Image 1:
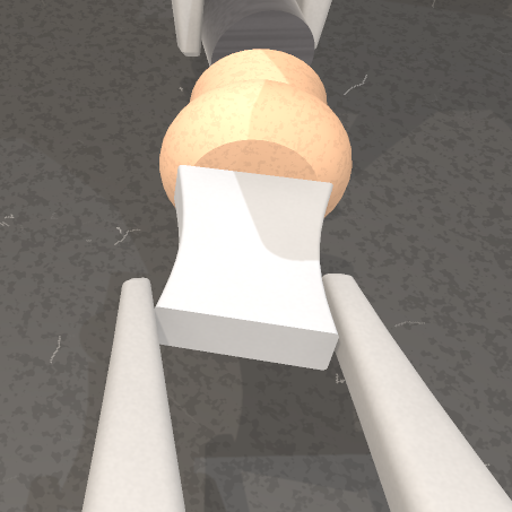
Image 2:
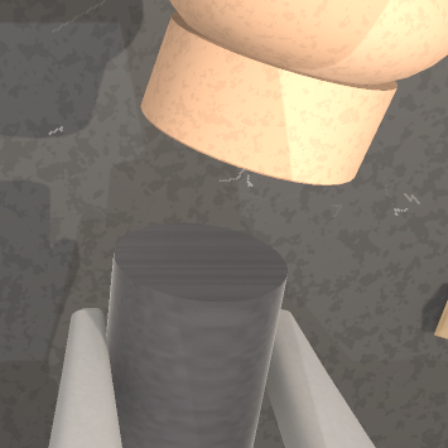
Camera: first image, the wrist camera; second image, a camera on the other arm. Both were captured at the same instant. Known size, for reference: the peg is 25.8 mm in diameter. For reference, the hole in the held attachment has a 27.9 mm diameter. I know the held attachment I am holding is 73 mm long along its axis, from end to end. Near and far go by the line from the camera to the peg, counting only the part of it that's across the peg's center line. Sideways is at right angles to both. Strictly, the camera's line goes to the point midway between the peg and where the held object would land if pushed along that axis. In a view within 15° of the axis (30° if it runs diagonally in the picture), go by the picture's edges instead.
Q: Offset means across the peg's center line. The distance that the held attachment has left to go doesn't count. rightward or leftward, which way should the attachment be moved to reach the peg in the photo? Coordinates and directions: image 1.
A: rightward
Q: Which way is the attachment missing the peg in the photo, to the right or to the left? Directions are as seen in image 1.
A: It's missing it to the left.
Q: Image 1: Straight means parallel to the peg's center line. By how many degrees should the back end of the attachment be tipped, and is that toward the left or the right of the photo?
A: 13°, toward the right.
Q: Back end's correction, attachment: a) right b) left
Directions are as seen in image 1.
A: a
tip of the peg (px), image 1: (262, 57)
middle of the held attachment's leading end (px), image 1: (256, 107)
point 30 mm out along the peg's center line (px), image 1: (290, 126)
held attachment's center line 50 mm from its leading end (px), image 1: (246, 251)
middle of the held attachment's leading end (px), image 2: (245, 138)
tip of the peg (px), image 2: (199, 259)
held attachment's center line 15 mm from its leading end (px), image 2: (287, 36)
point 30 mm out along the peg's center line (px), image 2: (227, 63)
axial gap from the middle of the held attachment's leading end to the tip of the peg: 18.5 mm
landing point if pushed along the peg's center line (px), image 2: (227, 252)
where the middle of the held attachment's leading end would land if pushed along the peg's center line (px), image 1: (241, 66)
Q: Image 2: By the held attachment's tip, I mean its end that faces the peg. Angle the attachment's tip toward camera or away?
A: away
